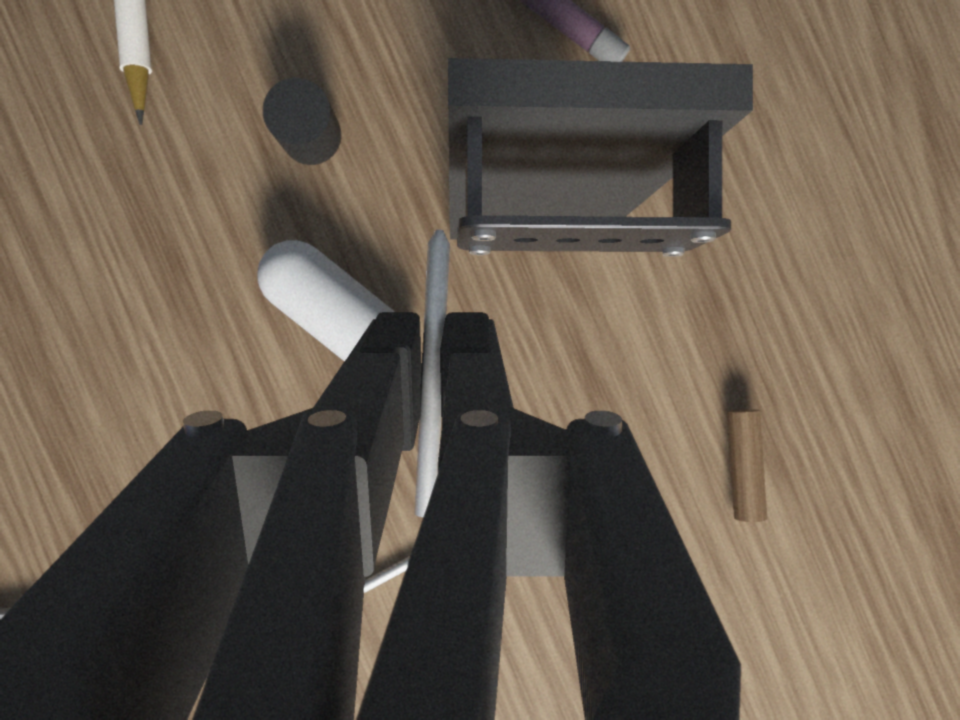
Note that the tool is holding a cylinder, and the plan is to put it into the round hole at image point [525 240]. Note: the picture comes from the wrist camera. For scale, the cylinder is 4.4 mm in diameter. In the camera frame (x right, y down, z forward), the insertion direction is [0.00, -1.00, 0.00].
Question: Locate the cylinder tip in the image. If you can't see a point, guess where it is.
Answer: [439, 230]
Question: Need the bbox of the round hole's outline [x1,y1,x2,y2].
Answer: [513, 237, 538, 242]
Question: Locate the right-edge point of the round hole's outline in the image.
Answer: [538, 240]
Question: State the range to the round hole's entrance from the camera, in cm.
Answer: 15.4 cm
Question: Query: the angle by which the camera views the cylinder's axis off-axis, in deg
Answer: 84°
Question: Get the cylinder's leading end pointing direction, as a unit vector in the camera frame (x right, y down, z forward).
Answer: [0.06, -1.00, -0.08]
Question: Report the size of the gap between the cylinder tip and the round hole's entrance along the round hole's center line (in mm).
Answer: 2 mm
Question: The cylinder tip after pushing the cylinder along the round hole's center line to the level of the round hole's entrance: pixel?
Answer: [439, 218]
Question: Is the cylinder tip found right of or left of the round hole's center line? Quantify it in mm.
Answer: Left, 18 mm
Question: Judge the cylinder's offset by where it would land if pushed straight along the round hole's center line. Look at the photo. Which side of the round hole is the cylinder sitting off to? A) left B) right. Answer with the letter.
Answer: A
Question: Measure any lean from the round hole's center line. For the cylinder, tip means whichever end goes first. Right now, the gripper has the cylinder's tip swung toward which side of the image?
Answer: Right
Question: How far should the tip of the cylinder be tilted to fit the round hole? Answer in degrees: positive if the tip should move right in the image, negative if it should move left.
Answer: -3°
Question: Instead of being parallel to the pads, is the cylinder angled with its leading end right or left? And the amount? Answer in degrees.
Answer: Right, 3°
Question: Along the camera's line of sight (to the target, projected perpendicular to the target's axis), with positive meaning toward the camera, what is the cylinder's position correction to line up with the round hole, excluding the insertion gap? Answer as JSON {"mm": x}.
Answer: {"mm": -23}
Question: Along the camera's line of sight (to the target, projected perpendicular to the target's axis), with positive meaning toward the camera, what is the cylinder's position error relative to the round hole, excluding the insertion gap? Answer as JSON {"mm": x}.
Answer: {"mm": 23}
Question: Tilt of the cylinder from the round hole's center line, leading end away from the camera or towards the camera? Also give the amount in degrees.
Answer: Towards, 5°
